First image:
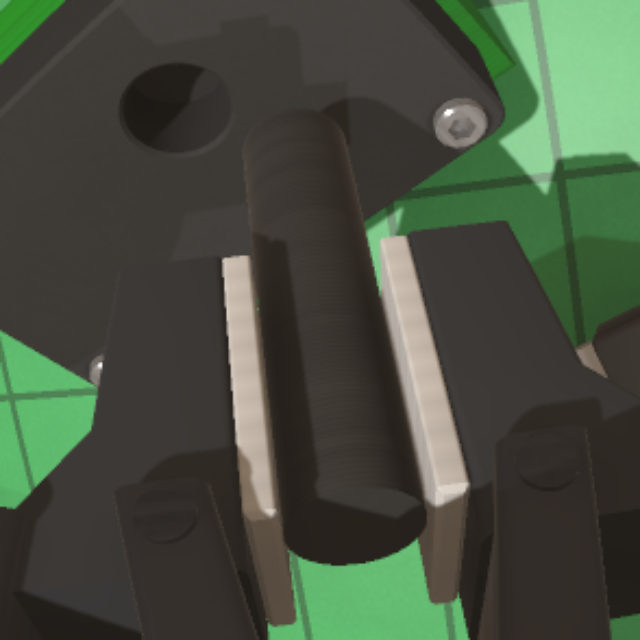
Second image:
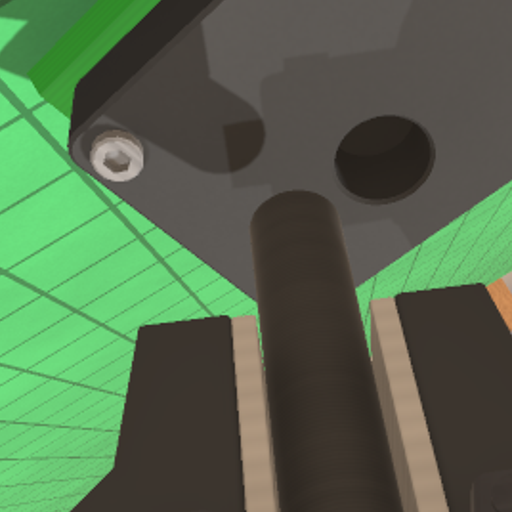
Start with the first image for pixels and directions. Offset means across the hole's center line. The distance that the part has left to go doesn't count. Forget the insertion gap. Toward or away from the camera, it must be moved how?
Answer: Away from the camera
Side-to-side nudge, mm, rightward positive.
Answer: -13.1 mm
